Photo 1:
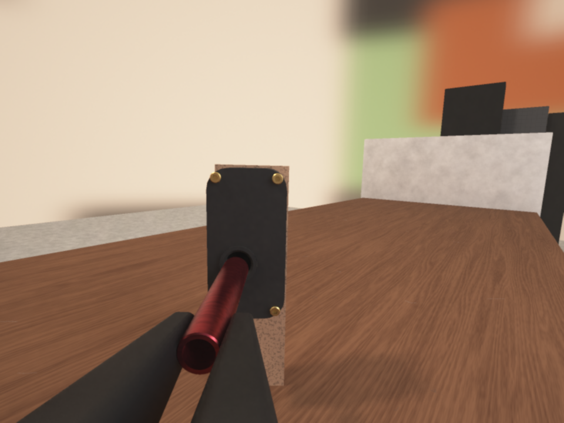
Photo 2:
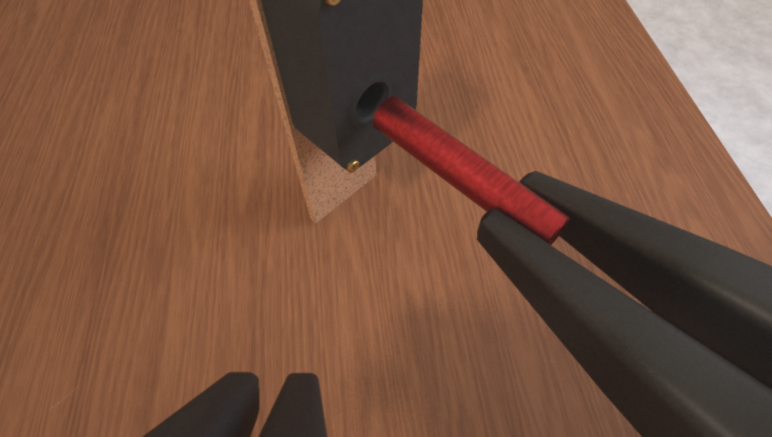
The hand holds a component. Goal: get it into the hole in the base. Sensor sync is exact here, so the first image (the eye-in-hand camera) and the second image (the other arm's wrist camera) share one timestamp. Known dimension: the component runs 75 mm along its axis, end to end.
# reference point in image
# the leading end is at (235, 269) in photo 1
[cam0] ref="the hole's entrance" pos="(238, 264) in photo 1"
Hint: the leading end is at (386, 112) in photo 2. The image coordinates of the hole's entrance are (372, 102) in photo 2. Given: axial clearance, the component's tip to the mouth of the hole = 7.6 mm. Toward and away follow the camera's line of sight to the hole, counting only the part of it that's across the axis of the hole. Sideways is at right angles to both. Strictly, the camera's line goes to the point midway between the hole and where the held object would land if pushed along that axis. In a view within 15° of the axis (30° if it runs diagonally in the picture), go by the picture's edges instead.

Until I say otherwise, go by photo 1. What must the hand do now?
It's lined up and straight, so slide it straight in.
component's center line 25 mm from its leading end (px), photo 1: (227, 287)
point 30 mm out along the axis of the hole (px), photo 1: (229, 285)
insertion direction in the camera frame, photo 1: [-0.02, -0.15, 0.99]
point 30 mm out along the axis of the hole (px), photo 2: (431, 145)
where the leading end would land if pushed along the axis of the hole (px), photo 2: (372, 102)
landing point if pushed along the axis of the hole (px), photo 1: (237, 264)
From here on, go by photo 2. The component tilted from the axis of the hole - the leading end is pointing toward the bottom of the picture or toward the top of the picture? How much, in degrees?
0 degrees
